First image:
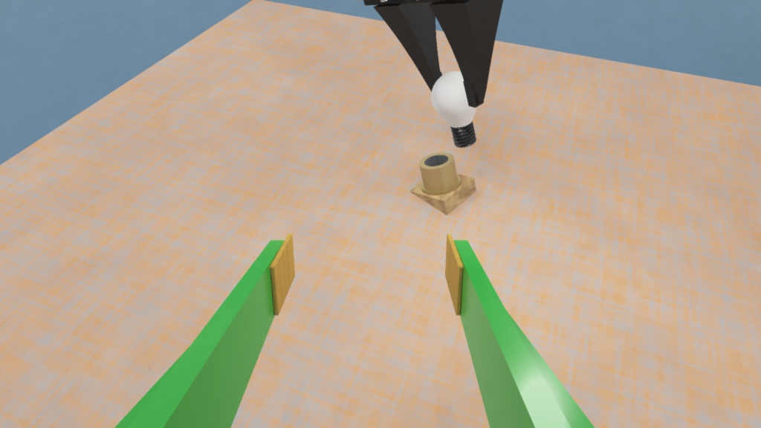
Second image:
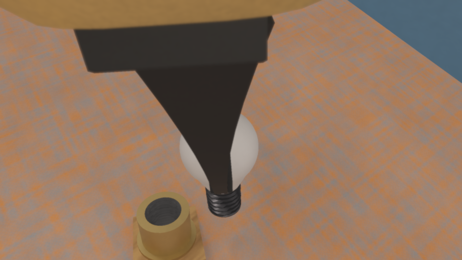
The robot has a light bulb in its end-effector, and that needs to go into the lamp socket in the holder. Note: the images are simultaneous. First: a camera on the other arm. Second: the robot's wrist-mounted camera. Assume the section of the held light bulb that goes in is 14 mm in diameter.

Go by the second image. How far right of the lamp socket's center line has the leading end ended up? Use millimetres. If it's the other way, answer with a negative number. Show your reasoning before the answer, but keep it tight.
Leading end at [224, 204], lamp socket at [163, 210]
Gap along the axis ≈ 0.6 mm
Pushed straight in, it lands at [224, 205]
Its miss has a component of 61.7 px right
Scale that way ≈ 2.49 px/mm
Offset = 61.7 / 2.49 = 24.8 mm
So: 24.8

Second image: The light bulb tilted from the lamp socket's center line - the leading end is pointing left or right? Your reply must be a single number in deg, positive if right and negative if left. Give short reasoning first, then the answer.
Leading end at [224, 204]
10 mm back along its center line: [223, 187]
If it were straight, that would be at [224, 187]
The difference has a component of 1.6 px left
At about 2.55 px/mm, that's 1.6 / 2.55 = 0.6 mm
Its rear end leans asin(0.6 / 10) = 3° that way, so its leading end points right
So: 3
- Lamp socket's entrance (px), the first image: [436, 160]
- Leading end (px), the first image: [465, 142]
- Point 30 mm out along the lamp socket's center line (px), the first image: [426, 113]
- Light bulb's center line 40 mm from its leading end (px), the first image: [451, 81]
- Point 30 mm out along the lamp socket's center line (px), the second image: [153, 153]
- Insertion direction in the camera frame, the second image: [-0.02, 0.82, 0.58]
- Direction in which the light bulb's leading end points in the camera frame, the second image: [0.05, 0.81, 0.58]
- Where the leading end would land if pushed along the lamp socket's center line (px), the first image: [465, 143]
